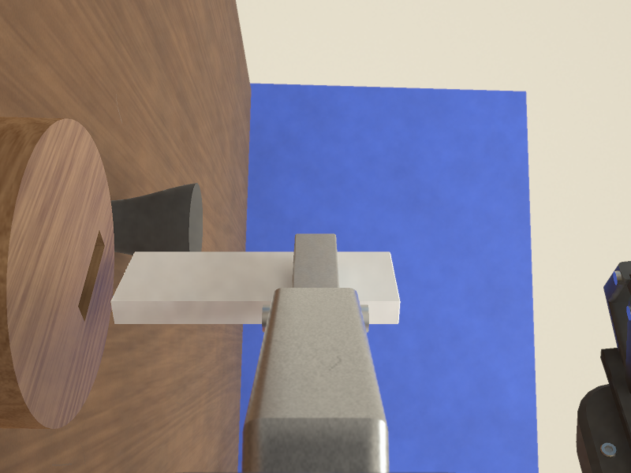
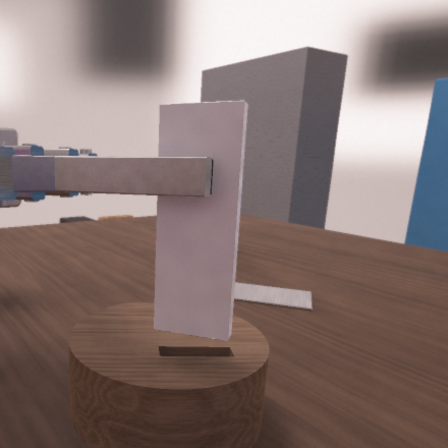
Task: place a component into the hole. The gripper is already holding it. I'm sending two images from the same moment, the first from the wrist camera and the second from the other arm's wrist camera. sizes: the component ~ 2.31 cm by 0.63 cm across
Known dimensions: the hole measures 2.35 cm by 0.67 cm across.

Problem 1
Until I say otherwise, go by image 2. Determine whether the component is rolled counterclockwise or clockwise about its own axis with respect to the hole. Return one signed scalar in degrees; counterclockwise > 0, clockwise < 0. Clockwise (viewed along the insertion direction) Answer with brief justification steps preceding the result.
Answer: Across its tip, its midline runs from [156, 326] to [229, 337]
Matched to the hole, that would run from [154, 331] to [229, 332]
So it's rolled about 22° clockwise
=> -22

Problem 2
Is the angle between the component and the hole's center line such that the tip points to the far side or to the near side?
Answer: near side

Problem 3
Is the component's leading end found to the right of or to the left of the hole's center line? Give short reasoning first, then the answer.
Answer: Tip at [192, 331], hole at [195, 351]
Gap along the axis ≈ 7.8 mm
Pushed straight in, it lands at [190, 354]
Its miss has a component of 4.6 px left
Scale that way ≈ 3.19 px/mm
Offset = 4.6 / 3.19 = 1.4 mm
=> left

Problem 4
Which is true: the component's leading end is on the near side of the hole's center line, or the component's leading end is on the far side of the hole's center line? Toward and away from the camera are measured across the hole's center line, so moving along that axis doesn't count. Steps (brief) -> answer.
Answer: Image 2: tip at [192, 331], hole at [195, 351]
Image 1: tip at [124, 286], hole at [92, 274]
Let g be the gap along the axis, d the offset away from image 2's camera, and s the offset to the right in image 2
s ≈ -1.4 mm
In image 2 it looks 5.9 mm out along the axis: 0.89 g + 0.45 d = 5.9
In image 1 it looks 2.7 mm across the axis (down is positive): -0.72 d - 0.7 s = 2.7
Solving: g = 7.8 mm, d = -2.4 mm
=> near side

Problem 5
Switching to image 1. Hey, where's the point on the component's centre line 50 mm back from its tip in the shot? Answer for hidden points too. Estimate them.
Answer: [326, 286]

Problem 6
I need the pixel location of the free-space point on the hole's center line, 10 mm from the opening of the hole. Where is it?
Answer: [133, 275]

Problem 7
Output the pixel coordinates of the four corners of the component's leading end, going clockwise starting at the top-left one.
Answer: [134, 252], [137, 272], [113, 323], [109, 301]

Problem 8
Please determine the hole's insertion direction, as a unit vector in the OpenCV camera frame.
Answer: [-1.00, -0.02, -0.03]

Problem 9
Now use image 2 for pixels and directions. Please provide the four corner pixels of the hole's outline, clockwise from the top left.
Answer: [158, 346], [229, 347], [234, 356], [159, 356]

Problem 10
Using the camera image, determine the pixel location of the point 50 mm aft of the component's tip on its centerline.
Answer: [200, 166]

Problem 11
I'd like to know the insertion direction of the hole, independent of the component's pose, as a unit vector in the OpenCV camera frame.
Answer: [-0.01, 0.96, 0.26]

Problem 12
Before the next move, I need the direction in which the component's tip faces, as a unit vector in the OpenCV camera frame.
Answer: [-0.01, 0.97, 0.23]

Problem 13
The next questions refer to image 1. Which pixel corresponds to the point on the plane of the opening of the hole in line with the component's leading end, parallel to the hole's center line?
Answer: [92, 285]
